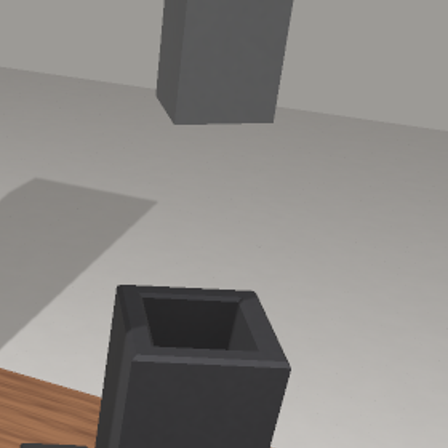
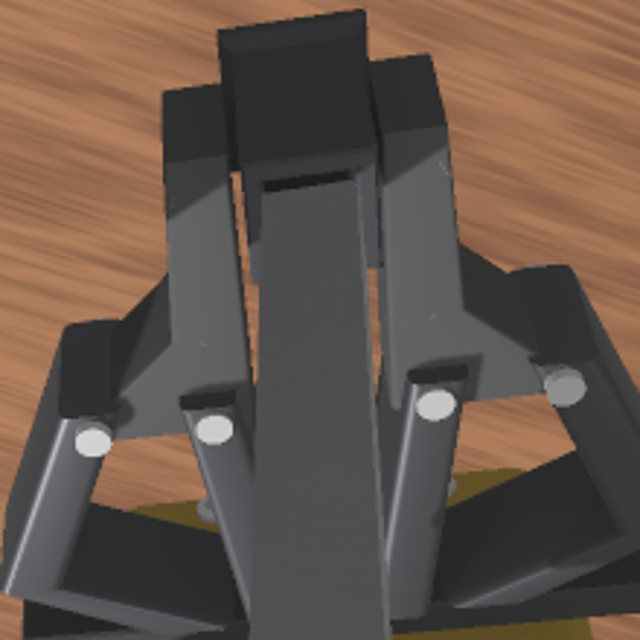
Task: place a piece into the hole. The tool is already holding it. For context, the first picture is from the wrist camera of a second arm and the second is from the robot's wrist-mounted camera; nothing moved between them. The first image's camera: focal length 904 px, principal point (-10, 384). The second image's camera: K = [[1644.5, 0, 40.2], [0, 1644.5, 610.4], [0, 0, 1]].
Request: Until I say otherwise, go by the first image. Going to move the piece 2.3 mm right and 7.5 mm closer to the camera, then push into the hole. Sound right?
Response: No. Swing the piece's tail end 3° right, pivoting on its leading end. Roll it 3° clockwise, as seen from its tail end. Then make that move, and slide it straight in.
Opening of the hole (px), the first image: (198, 320)
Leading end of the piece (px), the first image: (212, 108)
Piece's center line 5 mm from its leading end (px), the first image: (219, 49)
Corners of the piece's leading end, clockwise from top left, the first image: (155, 95), (246, 93), (273, 122), (174, 125)
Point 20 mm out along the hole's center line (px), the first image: (243, 96)
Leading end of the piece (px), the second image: (314, 228)
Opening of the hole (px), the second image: (313, 218)
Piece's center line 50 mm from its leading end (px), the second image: (322, 594)
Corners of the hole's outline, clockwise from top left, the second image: (263, 183), (356, 170), (361, 253), (271, 264)
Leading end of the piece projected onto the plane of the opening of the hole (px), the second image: (303, 146)
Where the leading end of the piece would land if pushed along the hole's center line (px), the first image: (181, 280)
